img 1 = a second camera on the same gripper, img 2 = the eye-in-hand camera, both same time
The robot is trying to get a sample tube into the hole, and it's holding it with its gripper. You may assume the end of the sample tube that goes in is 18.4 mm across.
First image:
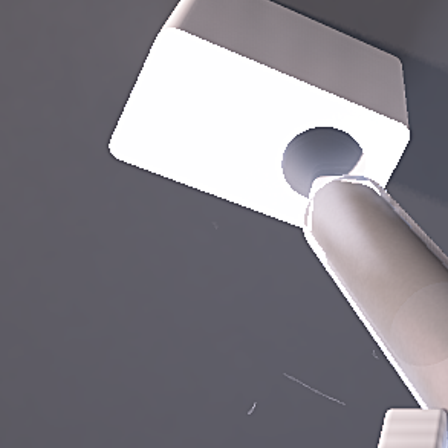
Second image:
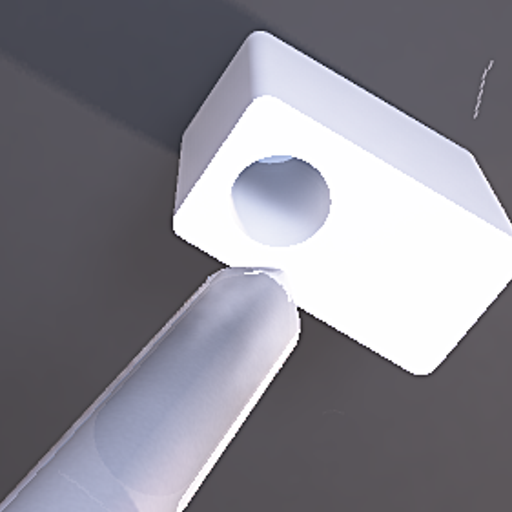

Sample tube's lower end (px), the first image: [322, 185]
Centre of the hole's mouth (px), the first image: [323, 164]
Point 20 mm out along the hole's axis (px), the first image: [320, 201]
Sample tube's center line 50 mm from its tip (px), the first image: [410, 295]
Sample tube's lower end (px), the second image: [277, 279]
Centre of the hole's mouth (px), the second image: [279, 201]
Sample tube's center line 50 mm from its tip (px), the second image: [171, 411]
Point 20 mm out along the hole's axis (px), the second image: [284, 243]
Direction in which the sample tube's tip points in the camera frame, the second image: [0.50, -0.30, 0.81]
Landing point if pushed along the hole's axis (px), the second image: [272, 227]
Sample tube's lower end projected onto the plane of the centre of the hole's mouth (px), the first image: [326, 142]
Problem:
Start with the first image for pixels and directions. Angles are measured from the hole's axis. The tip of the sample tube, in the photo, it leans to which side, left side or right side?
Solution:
left
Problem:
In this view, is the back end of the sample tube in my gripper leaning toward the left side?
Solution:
No
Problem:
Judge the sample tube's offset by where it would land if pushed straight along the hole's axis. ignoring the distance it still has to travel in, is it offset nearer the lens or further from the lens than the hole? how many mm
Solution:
nearer the lens, 5.7 mm
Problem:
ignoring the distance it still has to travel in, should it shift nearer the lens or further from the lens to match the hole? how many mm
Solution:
further from the lens, 5.7 mm
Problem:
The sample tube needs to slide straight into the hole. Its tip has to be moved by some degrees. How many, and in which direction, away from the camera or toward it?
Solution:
3 degrees, toward the camera.
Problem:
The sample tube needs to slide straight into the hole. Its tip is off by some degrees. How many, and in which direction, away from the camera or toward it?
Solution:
3 degrees, away from the camera.
